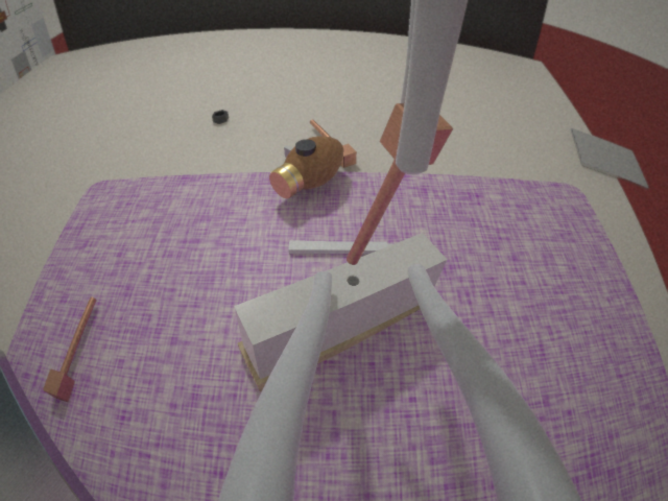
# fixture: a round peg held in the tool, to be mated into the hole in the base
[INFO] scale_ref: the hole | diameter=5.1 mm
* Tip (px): (352, 259)
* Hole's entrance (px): (353, 280)
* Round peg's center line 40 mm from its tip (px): (395, 175)
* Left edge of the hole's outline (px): (347, 279)
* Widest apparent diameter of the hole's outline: 12 px
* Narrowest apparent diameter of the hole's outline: 10 px
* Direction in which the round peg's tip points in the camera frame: [-0.25, 0.58, 0.77]
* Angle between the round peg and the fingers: 14°
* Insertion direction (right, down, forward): [-0.08, 0.67, 0.74]
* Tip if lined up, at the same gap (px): (361, 238)
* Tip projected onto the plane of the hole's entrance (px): (344, 300)
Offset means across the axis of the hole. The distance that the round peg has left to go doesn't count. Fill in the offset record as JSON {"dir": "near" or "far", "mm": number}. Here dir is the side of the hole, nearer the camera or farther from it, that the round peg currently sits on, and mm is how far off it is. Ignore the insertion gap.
{"dir": "near", "mm": 10.9}
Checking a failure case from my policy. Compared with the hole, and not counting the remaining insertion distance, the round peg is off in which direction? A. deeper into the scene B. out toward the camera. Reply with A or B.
B
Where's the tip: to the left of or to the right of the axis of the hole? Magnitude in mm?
Left, 1.9 mm
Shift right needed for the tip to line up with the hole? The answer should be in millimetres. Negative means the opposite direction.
+1.9
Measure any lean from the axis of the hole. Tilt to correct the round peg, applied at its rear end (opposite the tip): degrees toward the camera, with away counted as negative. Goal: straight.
-3°
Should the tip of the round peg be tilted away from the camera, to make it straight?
No
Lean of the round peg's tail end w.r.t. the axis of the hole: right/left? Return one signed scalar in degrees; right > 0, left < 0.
+11
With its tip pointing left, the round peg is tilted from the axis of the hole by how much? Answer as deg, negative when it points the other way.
+11
